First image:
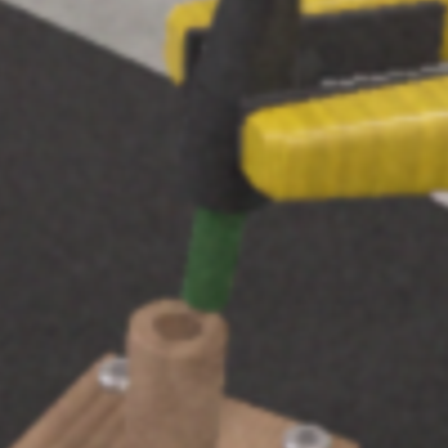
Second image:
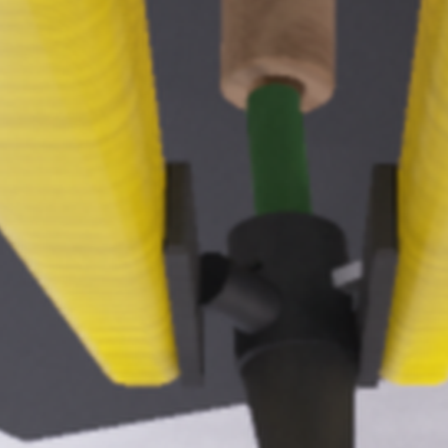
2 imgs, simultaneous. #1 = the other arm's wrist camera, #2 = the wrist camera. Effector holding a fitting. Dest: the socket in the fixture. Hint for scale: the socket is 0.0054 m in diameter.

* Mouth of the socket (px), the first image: [178, 325]
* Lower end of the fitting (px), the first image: [205, 298]
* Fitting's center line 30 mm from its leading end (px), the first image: [250, 54]
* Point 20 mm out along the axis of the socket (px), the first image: [188, 162]
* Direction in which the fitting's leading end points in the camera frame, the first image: [-0.19, 0.74, 0.65]
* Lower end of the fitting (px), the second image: [272, 98]
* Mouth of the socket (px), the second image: [277, 90]
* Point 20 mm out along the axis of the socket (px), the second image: [274, 284]
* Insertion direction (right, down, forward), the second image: [0.00, -0.93, 0.38]
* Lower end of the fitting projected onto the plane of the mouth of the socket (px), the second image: [272, 73]
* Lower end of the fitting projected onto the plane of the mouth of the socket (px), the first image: [203, 319]

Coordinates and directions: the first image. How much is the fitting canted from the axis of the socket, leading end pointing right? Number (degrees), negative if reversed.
-5

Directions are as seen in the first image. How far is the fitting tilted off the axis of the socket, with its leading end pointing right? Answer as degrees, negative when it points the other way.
-5

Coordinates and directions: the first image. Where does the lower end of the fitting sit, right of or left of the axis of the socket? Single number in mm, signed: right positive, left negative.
2.7

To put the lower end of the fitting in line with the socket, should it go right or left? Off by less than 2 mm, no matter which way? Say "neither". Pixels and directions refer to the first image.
Left

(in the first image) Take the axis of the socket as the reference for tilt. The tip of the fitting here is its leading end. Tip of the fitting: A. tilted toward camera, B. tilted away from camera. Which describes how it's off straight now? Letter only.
B

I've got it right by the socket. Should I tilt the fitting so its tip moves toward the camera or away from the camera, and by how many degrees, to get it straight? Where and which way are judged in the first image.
Tip toward the camera, 4°

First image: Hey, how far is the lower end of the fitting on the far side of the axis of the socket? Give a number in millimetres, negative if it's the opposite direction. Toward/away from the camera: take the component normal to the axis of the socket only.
1.6

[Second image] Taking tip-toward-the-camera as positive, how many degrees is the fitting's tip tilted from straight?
-3 degrees

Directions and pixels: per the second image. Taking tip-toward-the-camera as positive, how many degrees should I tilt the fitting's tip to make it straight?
3 degrees

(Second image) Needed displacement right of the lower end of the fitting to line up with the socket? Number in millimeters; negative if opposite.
0.4

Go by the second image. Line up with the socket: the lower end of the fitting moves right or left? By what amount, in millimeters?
Right, 0.4 mm
